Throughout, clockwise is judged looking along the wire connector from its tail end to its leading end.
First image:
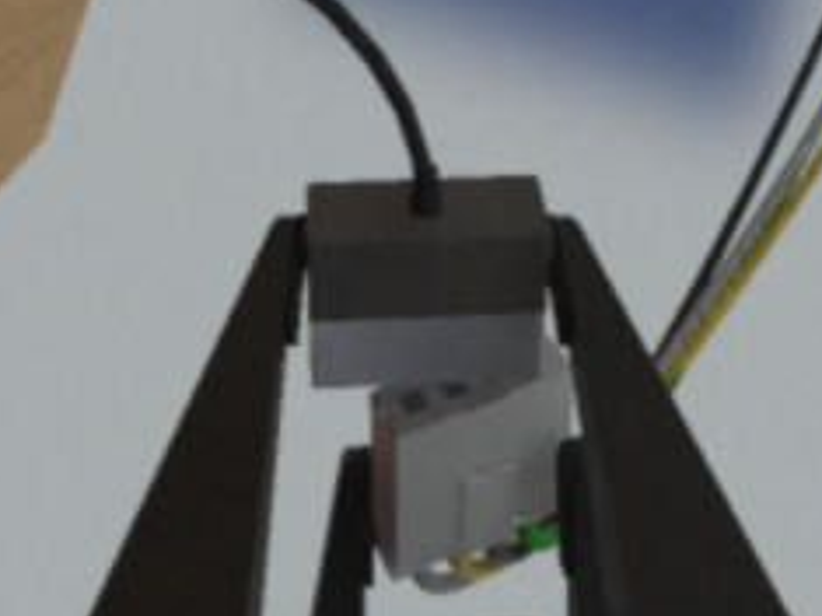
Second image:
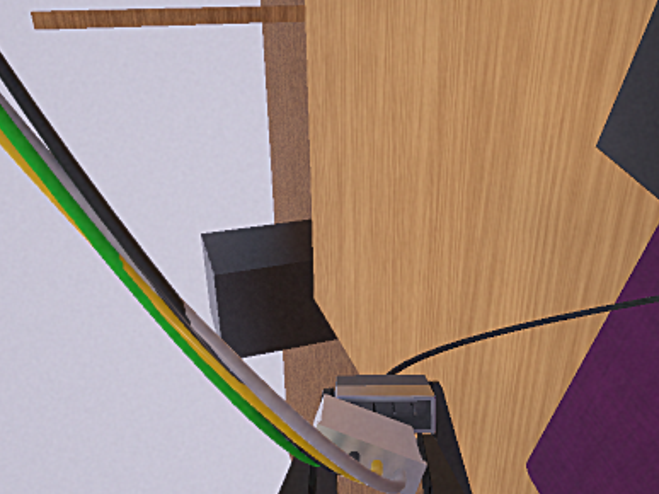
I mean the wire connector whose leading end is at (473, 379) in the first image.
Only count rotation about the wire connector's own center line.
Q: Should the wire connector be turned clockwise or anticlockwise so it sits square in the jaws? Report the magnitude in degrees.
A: Anticlockwise, 22°
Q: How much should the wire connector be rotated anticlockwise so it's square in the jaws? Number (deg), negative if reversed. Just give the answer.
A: 22
